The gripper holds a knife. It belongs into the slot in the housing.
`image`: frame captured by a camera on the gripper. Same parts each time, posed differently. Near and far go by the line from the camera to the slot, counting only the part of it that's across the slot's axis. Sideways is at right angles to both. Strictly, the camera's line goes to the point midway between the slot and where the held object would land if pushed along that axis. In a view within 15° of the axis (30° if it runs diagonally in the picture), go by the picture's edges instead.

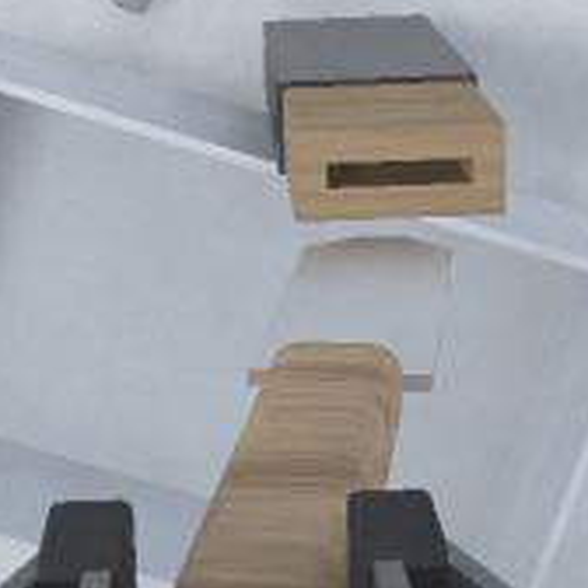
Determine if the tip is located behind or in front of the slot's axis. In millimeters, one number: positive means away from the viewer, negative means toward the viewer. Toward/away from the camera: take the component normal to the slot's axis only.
+2.0

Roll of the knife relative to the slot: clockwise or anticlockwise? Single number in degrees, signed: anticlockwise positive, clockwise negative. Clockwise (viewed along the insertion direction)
0.0

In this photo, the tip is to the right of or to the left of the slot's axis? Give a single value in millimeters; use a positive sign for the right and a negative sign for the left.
-6.6

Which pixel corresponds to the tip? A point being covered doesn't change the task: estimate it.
[383, 239]

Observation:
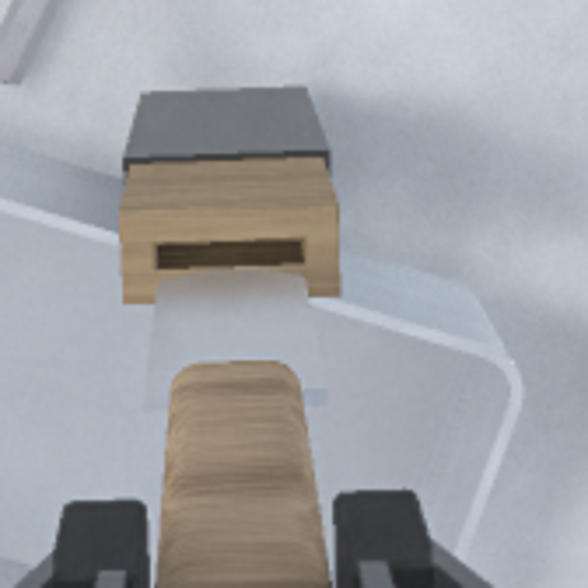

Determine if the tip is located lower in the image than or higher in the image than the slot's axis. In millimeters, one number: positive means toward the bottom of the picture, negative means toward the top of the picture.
0.0

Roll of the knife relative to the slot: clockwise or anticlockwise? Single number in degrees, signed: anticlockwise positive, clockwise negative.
0.0

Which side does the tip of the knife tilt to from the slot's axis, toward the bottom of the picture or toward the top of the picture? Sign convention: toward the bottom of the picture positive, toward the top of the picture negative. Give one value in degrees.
0.0

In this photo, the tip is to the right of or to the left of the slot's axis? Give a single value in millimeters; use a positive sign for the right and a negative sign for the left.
0.0

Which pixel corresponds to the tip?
[230, 271]

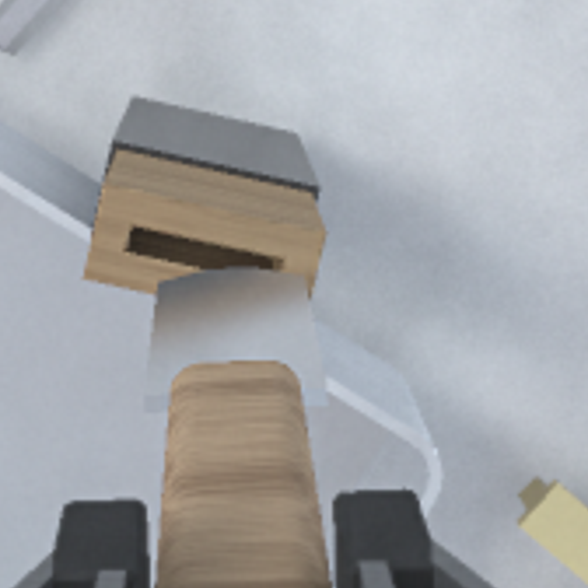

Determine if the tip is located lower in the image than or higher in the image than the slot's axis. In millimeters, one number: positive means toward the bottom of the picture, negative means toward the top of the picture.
+2.4

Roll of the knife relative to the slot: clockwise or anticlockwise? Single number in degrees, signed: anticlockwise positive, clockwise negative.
+15.4

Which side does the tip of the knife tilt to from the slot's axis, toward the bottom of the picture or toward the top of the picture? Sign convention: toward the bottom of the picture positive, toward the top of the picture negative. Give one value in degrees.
-3.2

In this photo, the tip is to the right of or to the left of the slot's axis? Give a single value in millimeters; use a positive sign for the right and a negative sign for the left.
+4.1

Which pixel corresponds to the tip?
[230, 271]

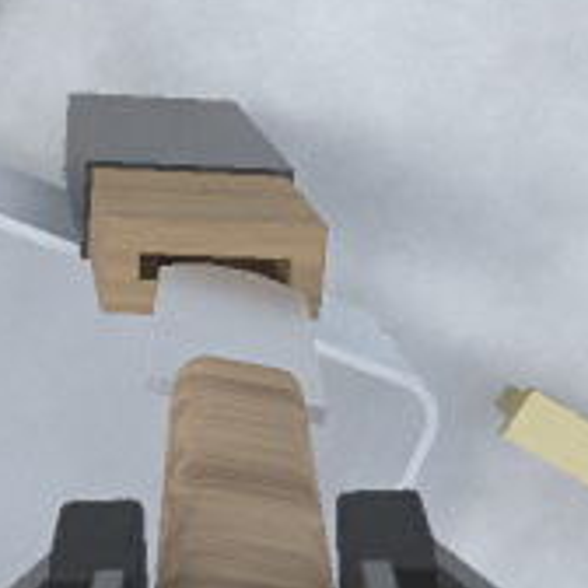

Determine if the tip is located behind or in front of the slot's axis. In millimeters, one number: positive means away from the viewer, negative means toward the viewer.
-0.5

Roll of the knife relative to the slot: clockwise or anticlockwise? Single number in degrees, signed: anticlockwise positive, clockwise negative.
-6.8

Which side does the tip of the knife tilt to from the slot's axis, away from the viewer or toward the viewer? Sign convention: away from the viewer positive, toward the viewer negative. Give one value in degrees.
+3.5

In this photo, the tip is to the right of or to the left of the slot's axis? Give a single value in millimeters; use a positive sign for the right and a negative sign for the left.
+2.1

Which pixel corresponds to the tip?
[230, 271]

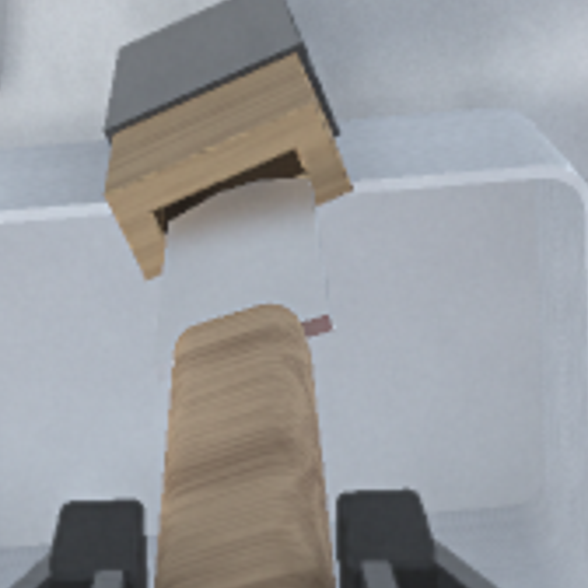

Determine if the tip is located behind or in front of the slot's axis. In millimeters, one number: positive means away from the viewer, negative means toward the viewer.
-0.8

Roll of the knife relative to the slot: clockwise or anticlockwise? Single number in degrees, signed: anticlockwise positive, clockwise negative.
-5.8

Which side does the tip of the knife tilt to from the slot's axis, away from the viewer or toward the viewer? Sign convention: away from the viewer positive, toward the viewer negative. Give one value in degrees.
-2.8

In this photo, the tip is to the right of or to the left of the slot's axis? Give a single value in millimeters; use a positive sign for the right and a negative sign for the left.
+1.8

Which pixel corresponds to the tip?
[240, 189]

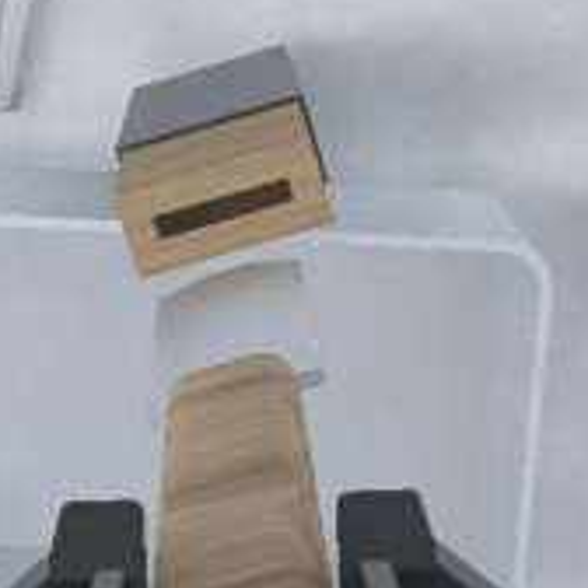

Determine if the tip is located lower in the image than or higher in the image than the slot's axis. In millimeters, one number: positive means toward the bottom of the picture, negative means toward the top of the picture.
+3.4

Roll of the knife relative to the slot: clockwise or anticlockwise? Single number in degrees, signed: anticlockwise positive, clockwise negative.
-0.2

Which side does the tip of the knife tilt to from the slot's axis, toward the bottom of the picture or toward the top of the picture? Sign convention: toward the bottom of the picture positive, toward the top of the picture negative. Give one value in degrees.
0.0

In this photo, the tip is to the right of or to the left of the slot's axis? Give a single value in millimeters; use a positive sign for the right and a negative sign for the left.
+0.8

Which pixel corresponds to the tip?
[230, 271]

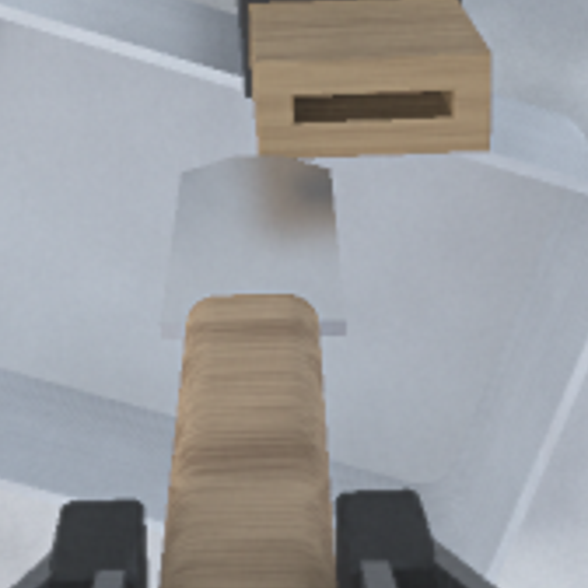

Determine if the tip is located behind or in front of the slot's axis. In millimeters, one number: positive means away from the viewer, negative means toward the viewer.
+3.9

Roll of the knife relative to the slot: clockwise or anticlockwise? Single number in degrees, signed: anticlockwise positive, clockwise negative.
0.0

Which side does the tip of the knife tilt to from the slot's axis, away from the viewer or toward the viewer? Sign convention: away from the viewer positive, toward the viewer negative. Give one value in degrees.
-1.1

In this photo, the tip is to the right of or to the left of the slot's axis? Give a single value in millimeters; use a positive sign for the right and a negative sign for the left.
-19.2

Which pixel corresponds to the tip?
[256, 158]

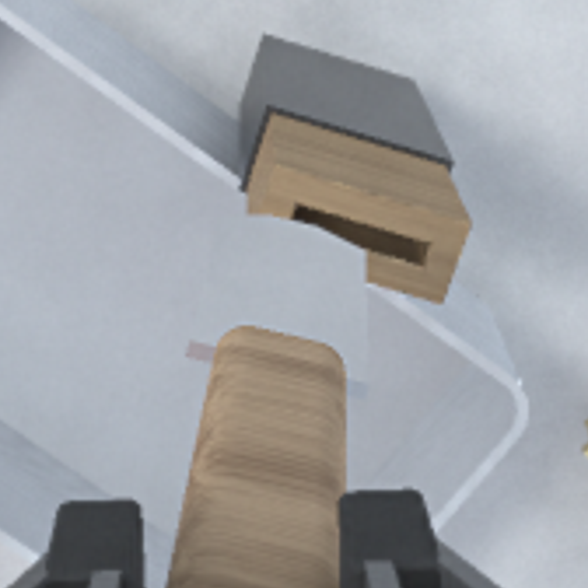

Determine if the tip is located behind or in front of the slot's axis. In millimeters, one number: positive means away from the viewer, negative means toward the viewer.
-12.5

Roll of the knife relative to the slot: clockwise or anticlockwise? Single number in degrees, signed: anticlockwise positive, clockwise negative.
+4.3

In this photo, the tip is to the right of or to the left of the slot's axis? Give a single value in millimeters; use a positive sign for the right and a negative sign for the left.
-10.5

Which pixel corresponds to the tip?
[292, 224]
